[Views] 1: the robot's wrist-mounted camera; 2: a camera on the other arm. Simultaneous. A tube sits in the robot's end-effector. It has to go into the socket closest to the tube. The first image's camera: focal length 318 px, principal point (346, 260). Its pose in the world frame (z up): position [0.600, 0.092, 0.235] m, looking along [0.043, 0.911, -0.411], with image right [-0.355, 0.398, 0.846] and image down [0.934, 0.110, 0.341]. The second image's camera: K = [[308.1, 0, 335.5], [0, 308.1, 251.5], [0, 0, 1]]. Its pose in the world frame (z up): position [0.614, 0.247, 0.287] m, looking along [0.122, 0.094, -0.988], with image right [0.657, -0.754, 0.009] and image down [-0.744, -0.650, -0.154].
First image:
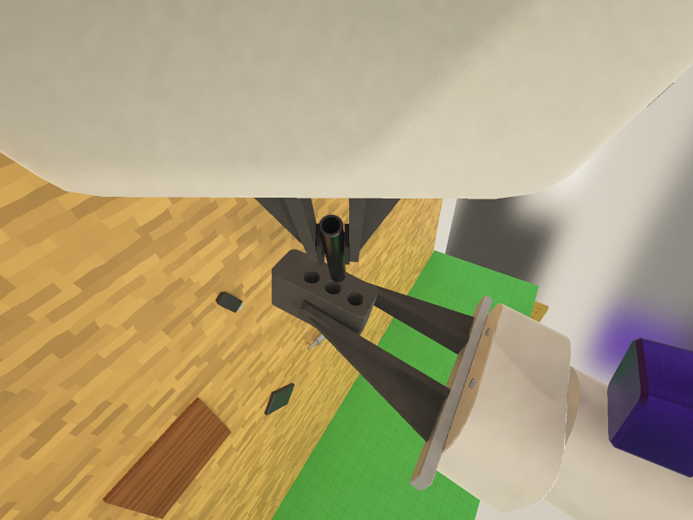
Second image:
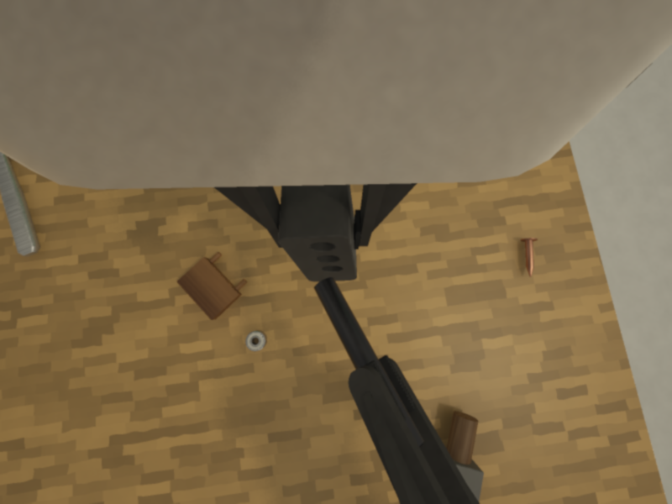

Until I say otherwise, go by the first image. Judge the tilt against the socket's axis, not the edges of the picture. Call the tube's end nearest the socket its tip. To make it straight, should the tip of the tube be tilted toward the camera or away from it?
The tip should be tilted 27° toward the camera.

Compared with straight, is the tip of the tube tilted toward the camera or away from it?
The tip is tilted 27° away from the camera.

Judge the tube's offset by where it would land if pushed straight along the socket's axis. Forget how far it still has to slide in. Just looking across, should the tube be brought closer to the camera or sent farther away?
closer

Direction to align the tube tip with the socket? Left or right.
left

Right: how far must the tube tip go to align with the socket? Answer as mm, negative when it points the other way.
-1

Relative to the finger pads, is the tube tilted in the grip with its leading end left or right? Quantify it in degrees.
0°

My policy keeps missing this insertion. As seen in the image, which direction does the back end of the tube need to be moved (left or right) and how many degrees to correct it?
Right, 6 degrees

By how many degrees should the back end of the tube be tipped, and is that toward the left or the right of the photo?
6°, toward the right.
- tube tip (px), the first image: (338, 274)
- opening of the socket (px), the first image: (332, 287)
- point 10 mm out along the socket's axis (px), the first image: (335, 276)
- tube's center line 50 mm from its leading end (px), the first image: (333, 240)
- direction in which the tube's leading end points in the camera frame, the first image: [0.02, 0.32, 0.95]
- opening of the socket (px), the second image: (327, 259)
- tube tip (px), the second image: (323, 283)
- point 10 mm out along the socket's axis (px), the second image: (328, 282)
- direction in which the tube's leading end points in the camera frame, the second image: [-0.46, -0.80, 0.39]
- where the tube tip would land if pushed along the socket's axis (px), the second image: (324, 258)
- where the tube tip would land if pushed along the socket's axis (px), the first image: (335, 286)
